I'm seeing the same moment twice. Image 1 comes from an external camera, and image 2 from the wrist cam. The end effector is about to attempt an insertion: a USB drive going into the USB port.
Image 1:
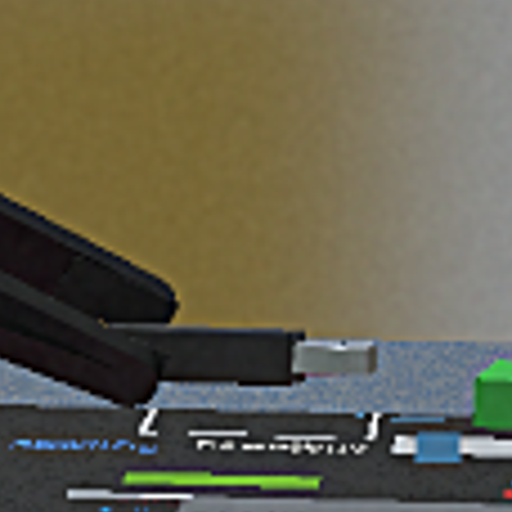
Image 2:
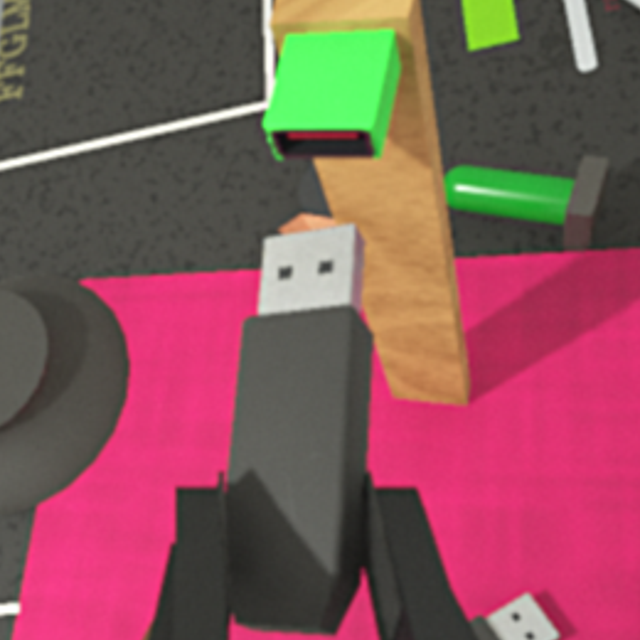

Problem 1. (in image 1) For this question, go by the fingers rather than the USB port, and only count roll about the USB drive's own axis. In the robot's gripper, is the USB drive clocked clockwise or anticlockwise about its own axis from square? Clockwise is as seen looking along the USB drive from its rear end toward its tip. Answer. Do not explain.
anticlockwise

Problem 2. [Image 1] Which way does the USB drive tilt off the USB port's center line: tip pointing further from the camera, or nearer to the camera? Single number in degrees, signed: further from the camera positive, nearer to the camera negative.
7

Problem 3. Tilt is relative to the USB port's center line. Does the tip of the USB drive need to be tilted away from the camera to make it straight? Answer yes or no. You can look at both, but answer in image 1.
no

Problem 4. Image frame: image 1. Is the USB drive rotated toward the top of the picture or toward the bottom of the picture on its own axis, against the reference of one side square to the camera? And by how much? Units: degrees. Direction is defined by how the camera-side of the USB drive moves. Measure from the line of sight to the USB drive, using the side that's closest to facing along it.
Hard to tell from this view: somewhere between 3° up and 25° down. I'd look again from closer, or from another side.

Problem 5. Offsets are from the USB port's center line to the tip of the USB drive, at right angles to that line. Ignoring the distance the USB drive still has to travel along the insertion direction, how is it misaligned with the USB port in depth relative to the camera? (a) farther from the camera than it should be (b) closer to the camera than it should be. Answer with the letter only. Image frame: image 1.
b

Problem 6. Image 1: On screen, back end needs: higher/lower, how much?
Higher, 2°

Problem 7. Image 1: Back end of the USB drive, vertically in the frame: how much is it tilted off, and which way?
2°, down

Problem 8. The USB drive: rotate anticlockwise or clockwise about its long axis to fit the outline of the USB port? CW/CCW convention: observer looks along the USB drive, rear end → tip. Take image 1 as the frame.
clockwise
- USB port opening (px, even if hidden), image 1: (484, 392)
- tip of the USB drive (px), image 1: (371, 360)
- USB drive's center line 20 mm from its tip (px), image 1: (249, 356)
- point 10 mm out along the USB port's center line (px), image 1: (423, 387)
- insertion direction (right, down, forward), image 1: [0.96, 0.05, -0.28]
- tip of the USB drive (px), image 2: (314, 238)
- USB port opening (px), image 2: (322, 143)
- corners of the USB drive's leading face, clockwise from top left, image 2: (264, 237), (354, 222), (366, 240), (277, 254)
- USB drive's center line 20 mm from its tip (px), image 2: (303, 384)
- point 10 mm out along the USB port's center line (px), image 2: (307, 205)
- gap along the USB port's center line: 17.7 mm
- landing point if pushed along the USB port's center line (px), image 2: (341, 122)
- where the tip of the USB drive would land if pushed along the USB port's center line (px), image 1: (479, 368)

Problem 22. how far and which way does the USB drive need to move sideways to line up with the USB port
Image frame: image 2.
1.9 mm left

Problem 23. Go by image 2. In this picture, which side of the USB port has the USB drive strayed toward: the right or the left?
It has strayed toward the right.
